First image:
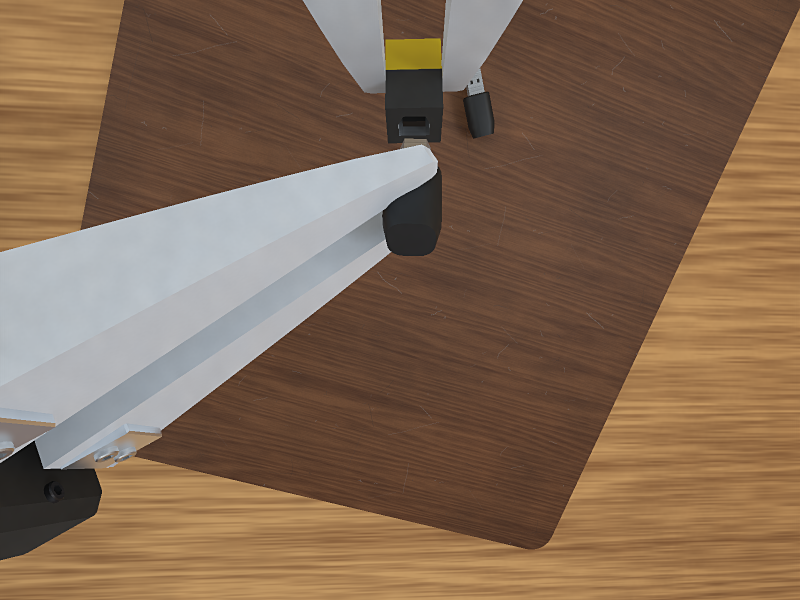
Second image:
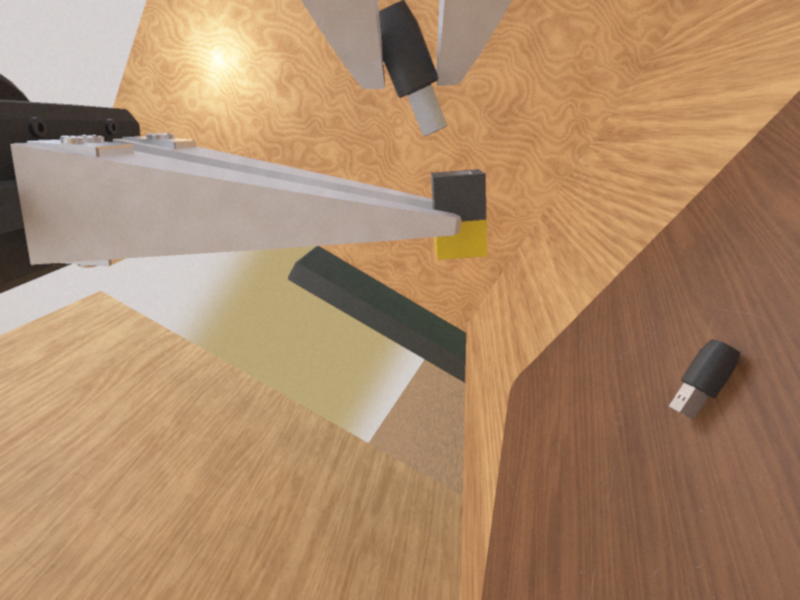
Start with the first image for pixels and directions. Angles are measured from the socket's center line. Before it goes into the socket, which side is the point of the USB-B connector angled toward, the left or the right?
It's angled toward the right.
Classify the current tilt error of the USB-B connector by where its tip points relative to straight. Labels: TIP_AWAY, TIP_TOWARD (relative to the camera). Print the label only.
TIP_AWAY
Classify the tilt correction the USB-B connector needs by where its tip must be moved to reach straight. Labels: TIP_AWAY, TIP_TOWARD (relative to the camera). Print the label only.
TIP_TOWARD
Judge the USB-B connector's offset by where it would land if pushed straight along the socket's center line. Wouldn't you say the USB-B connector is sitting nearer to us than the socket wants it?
Yes
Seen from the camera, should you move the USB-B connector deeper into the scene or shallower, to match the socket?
Deeper
